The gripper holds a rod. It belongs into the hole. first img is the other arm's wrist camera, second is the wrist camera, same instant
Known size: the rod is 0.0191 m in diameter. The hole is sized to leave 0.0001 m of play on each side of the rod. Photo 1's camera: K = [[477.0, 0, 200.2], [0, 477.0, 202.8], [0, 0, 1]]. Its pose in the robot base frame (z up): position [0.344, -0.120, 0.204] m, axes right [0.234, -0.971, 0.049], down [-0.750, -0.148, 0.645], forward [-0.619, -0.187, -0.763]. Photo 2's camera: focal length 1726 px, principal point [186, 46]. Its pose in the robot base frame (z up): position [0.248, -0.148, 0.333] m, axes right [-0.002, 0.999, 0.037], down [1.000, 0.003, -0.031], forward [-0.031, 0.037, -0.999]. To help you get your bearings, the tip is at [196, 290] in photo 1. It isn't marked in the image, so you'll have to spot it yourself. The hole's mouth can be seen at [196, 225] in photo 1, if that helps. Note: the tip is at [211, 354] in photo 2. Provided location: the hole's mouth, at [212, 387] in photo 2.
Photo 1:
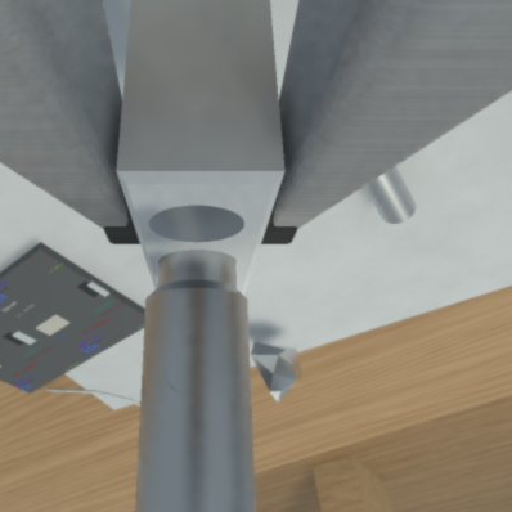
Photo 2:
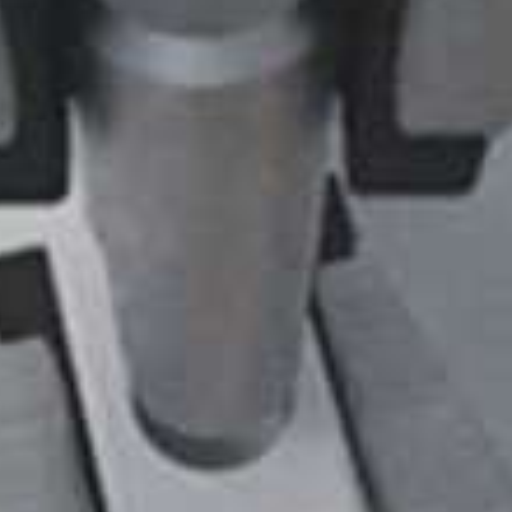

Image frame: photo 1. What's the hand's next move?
It's lined up and straight, so push it straight in.
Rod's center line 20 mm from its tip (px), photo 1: [196, 405]
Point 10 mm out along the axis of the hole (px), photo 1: [196, 273]
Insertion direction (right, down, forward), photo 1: [0.00, -0.90, 0.43]
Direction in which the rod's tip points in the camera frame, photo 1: [0.00, -0.90, 0.43]
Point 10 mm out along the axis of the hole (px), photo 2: [211, 363]
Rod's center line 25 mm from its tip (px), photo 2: [209, 280]
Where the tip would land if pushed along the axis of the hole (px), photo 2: [212, 387]
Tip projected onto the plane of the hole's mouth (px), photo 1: [196, 225]

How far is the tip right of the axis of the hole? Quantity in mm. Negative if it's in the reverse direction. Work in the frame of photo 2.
0
